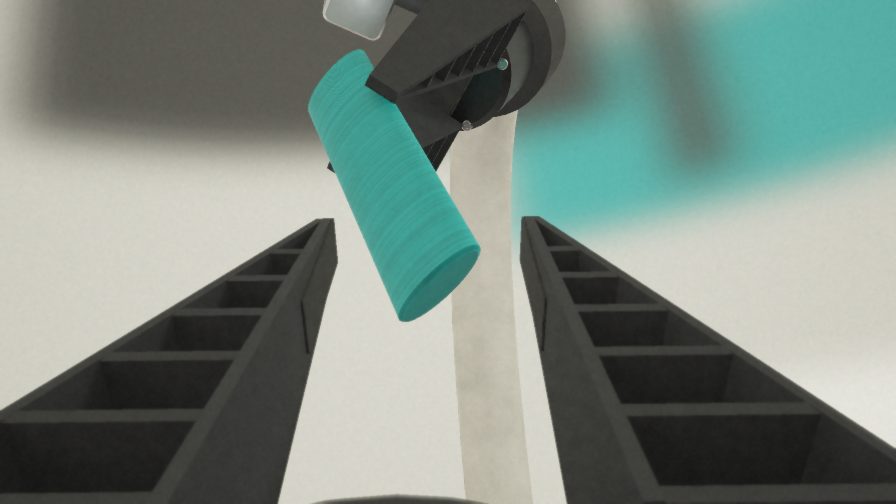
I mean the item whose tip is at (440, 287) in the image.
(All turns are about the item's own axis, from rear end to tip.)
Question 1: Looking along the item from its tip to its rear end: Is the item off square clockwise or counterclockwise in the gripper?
clockwise
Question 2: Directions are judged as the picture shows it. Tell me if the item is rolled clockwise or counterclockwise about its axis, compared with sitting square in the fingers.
clockwise
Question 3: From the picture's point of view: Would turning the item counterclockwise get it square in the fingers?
yes
